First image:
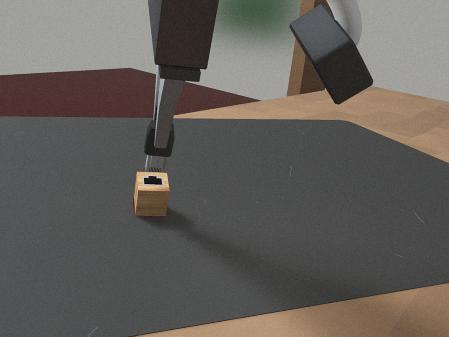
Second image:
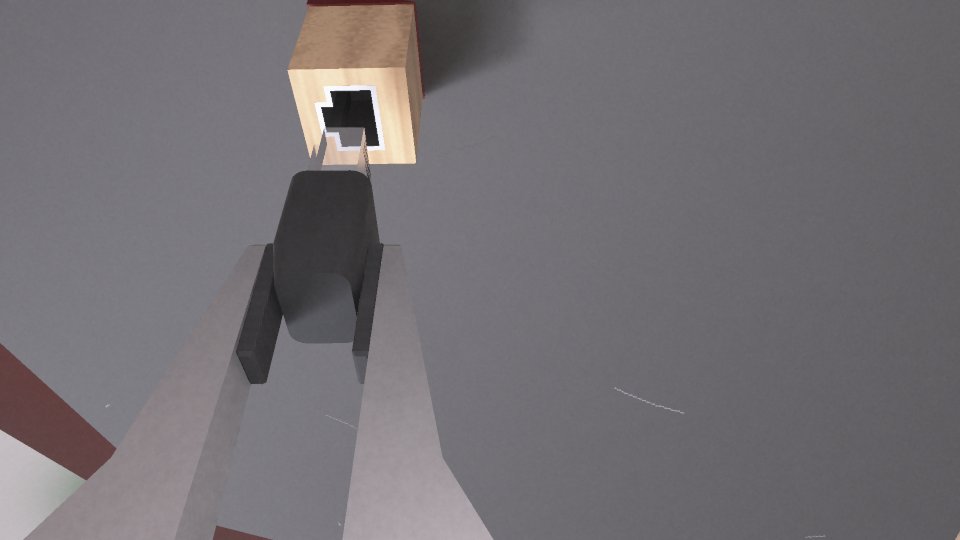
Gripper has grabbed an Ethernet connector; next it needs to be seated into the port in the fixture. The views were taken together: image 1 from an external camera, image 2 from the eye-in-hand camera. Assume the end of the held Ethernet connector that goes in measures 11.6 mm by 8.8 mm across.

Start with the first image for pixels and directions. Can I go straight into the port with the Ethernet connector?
Not yet. Tilt the Ethernet connector's back end 2.2° left, pivoting on its leading end. Then slide it straight in.
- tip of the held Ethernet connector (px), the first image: (154, 169)
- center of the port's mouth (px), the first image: (152, 181)
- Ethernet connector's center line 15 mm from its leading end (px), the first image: (157, 151)
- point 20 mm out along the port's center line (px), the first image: (156, 157)
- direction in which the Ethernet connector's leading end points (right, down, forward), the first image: [-0.22, 0.79, 0.58]
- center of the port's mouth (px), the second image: (355, 119)
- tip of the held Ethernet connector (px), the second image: (349, 155)
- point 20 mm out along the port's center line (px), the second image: (340, 193)
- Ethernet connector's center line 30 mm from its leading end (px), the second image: (323, 282)
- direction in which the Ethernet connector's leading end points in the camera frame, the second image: [-0.02, -0.71, 0.70]
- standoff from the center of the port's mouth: 0.0101 m
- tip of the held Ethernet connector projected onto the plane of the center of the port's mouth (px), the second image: (356, 120)
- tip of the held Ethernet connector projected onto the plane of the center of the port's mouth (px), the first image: (152, 181)
